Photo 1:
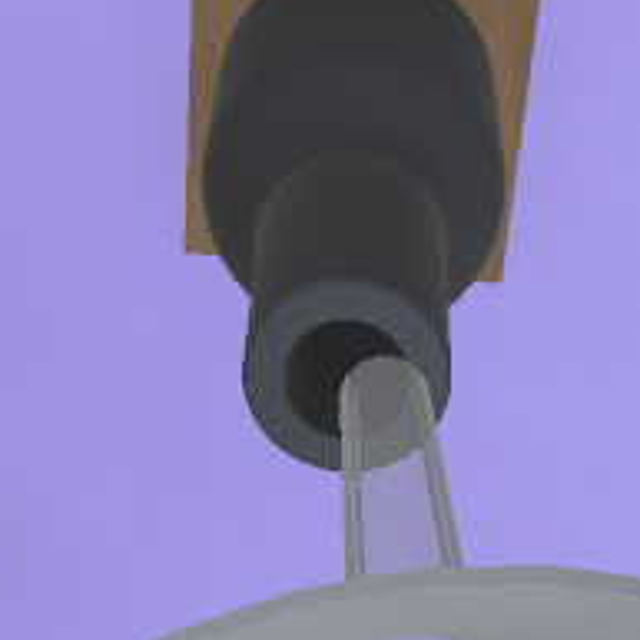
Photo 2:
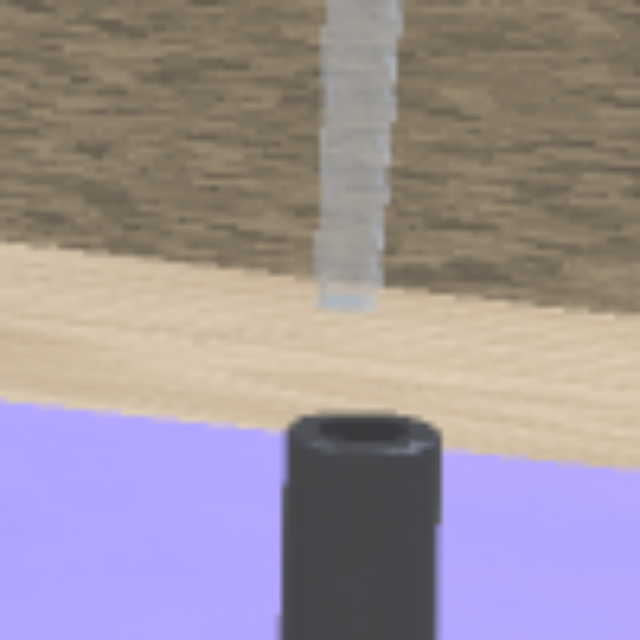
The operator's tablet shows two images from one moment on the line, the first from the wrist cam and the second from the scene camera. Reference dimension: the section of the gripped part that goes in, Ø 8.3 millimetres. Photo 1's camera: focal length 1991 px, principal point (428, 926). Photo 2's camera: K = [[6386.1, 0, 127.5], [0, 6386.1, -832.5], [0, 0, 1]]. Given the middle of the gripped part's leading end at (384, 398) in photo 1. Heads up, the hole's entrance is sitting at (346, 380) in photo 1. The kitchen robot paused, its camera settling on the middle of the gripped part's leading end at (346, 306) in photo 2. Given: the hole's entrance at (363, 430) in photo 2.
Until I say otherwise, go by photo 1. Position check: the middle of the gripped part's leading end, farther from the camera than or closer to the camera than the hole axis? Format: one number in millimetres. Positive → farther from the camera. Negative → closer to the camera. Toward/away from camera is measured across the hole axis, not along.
-5

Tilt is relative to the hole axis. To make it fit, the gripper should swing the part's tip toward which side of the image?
Right

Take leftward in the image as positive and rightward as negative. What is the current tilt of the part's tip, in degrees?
3°
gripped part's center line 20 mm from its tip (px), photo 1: (400, 535)
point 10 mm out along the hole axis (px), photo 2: (365, 337)
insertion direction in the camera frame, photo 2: [-0.02, 1.00, 0.05]
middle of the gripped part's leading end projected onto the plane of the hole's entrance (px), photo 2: (344, 417)
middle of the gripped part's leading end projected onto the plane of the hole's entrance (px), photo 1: (384, 327)
